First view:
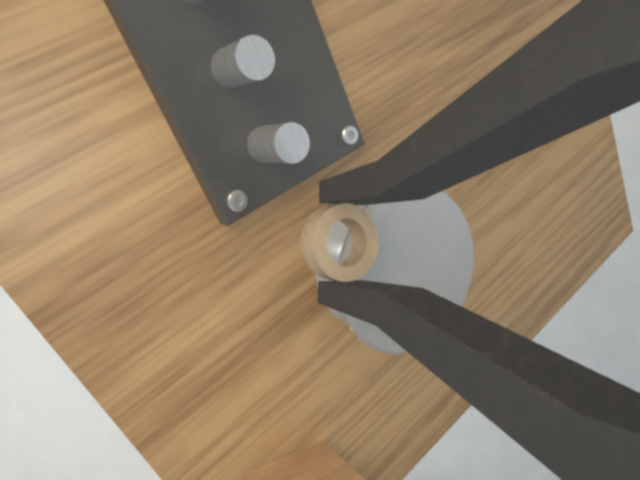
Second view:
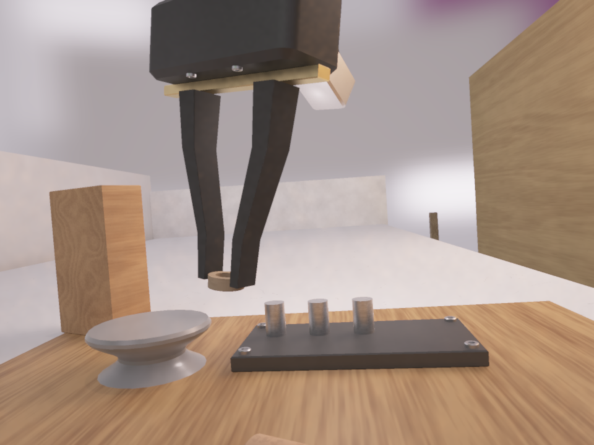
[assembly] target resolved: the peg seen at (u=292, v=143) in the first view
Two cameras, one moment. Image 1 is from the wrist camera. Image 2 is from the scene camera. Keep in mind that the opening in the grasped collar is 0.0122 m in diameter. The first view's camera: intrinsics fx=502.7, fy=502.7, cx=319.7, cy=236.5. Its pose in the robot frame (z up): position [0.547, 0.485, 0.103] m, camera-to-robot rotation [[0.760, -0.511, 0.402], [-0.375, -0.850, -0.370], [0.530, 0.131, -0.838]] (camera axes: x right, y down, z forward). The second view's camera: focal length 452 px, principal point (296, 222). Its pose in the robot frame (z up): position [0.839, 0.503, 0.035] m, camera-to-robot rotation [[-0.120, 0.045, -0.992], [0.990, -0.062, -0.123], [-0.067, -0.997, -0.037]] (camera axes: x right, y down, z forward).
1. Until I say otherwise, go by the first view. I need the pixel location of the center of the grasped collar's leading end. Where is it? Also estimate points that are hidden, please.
(333, 242)
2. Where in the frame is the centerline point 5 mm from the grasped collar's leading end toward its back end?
(343, 242)
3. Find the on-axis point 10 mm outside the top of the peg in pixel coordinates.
(311, 141)
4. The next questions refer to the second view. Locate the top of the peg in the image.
(274, 302)
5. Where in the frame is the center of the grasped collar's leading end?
(226, 287)
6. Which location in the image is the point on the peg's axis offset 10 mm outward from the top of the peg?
(272, 283)
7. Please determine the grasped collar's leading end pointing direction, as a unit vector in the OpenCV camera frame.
[-0.06, 0.99, 0.09]
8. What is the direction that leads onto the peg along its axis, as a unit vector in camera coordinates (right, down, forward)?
[0.07, 1.00, 0.04]
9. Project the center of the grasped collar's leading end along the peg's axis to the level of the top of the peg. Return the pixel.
(227, 302)
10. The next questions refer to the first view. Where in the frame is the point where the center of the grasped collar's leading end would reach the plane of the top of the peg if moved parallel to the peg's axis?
(316, 238)
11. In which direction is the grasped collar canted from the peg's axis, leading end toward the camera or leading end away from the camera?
Away
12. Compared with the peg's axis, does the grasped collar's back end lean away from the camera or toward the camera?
Toward
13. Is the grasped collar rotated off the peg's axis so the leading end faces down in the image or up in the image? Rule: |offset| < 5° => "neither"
Down
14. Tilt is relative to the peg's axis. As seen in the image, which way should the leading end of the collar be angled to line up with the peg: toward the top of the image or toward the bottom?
top
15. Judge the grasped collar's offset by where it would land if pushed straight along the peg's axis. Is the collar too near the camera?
No
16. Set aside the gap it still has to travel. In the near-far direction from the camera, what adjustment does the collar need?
Move it nearer the camera.
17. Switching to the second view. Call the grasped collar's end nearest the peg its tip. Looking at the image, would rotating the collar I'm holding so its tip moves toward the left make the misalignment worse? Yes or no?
Yes
